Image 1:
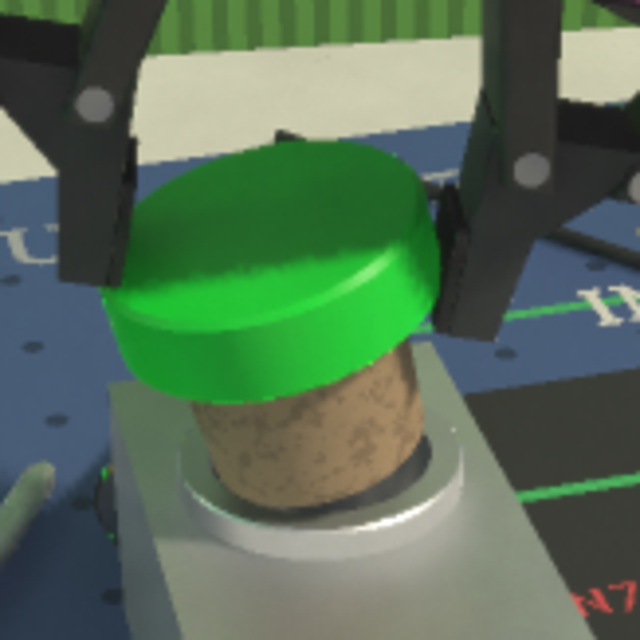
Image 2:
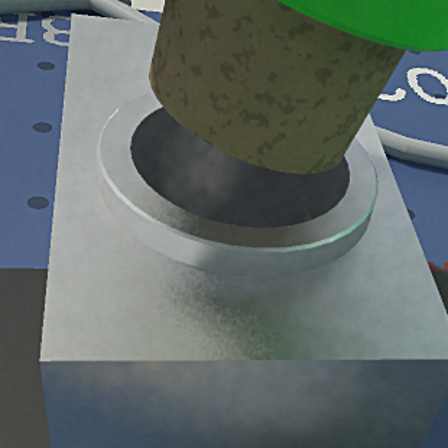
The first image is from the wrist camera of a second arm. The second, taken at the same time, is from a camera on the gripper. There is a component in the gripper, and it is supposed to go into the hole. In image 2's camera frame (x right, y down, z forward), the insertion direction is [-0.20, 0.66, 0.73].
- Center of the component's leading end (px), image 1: [318, 438]
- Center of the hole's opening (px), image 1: [319, 451]
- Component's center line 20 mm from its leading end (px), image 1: [285, 323]
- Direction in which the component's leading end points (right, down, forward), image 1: [0.26, 0.76, 0.60]
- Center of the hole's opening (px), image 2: [243, 156]
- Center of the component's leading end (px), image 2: [251, 108]
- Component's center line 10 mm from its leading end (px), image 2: [276, 46]
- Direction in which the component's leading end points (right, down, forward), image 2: [-0.41, 0.66, 0.63]
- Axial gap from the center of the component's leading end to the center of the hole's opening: 0.5 cm
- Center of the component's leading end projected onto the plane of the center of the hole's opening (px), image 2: [246, 139]
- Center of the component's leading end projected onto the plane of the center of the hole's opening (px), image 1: [319, 469]
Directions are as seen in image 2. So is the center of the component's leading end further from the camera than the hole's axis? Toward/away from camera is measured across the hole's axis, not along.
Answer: Yes
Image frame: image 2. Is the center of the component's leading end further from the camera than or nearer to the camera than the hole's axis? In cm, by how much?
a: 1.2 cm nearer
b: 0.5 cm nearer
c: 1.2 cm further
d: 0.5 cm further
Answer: d
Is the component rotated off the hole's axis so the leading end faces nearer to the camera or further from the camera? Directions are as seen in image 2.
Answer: Nearer
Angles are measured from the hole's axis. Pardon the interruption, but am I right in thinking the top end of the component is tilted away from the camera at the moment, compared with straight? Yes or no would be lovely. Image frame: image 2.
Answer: Yes
